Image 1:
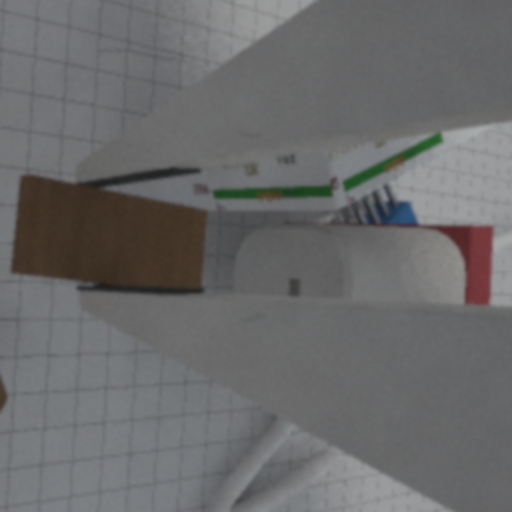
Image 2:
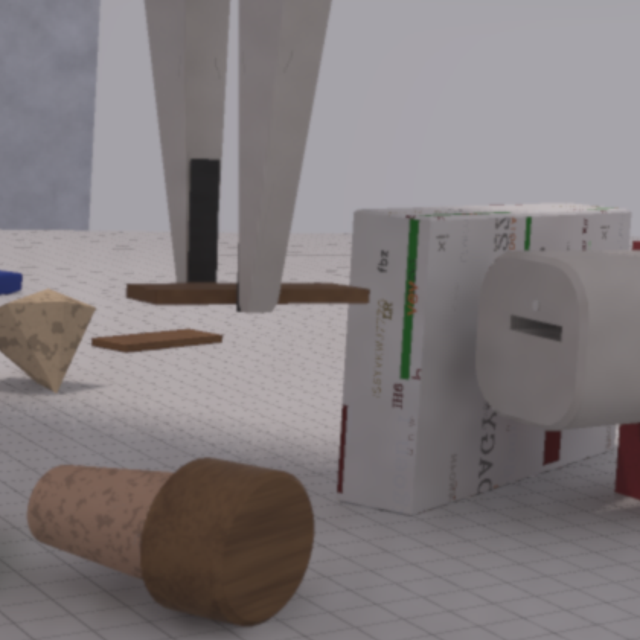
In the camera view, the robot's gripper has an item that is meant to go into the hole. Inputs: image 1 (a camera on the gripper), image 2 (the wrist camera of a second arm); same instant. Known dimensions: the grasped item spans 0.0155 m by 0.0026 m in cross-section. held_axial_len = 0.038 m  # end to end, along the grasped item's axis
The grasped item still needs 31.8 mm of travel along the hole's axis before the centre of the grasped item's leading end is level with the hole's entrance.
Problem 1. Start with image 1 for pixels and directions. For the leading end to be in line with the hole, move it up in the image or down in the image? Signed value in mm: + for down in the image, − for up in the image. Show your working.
Leading end at [199, 252], hole at [293, 315]
Gap along the axis ≈ 31.8 mm
Pushed straight in, it lands at [316, 253]
Its miss has a component of 61.9 px up in the image
Scale that way ≈ 4.8 px/mm
Offset = 61.9 / 4.8 = 12.9 mm
=> 12.9
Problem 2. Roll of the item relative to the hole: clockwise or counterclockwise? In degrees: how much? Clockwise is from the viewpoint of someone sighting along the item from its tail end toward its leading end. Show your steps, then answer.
Across its leading end, its midline runs from [196, 295] to [203, 210]
Matched to the hole, that would run from [194, 294] to [204, 210]
So it's rolled about 3° counterclockwise
=> counterclockwise, 3 deg
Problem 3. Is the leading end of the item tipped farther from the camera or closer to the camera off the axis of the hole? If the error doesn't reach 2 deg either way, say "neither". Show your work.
Leading end at [199, 252]
30 mm back along its center line: [60, 230]
If it were straight, that would be at [58, 251]
The difference has a component of 1.2 px closer to the camera
At about 3.28 px/mm, that's 1.2 / 3.28 = 0.4 mm
Its tail end leans asin(0.4 / 30) = 1° that way, so its leading end points farther from the camera
=> neither
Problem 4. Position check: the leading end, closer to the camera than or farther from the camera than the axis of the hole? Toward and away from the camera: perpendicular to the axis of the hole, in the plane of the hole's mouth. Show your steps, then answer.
Image 1: leading end at [199, 252], hole at [293, 315]
Image 2: leading end at [351, 293], hole at [535, 328]
Let g be the gap along the axis, d the offset away from image 1's camera, and s the offset downward in image 1
s ≈ -12.9 mm
In image 1 it looks 15.3 mm out along the axis: 0.66 g + 0.75 d + 0.04 s = 15.3
In image 2 it looks -7.8 mm across the axis (down is positive): 1.0 d + 0.07 s = -7.8
Solving: g = 31.8 mm, d = -6.9 mm
=> closer
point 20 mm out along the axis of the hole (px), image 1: [223, 320]
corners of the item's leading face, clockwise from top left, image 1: [198, 210], [208, 210], [201, 295], [191, 294]
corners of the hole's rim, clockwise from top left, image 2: [510, 314], [562, 326], [561, 342], [509, 329]
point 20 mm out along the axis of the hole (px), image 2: [446, 332]
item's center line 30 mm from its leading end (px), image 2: [185, 293]
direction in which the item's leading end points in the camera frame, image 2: [0.79, 0.02, 0.61]
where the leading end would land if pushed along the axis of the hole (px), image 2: [494, 289]
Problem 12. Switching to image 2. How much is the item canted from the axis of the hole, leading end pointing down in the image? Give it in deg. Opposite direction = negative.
1
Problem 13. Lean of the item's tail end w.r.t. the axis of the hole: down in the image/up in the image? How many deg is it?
up, 1 deg
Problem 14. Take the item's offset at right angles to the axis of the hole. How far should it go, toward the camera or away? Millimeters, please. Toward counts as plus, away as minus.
+12.5 mm
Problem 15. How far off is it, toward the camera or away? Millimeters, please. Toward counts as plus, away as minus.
-12.5 mm
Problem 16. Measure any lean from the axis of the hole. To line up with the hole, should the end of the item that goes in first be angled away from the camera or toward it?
away
